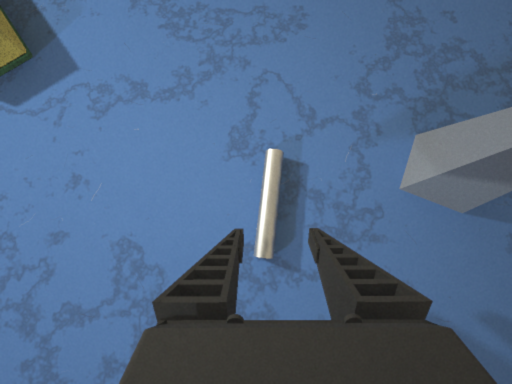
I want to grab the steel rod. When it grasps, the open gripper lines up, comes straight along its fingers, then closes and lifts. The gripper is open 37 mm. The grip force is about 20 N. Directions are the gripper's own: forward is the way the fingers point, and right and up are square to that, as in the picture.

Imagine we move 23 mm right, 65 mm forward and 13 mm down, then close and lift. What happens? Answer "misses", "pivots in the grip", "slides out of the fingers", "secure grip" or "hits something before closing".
hits something before closing

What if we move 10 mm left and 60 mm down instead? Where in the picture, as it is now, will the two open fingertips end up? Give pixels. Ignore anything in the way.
(231, 309) and (286, 309)
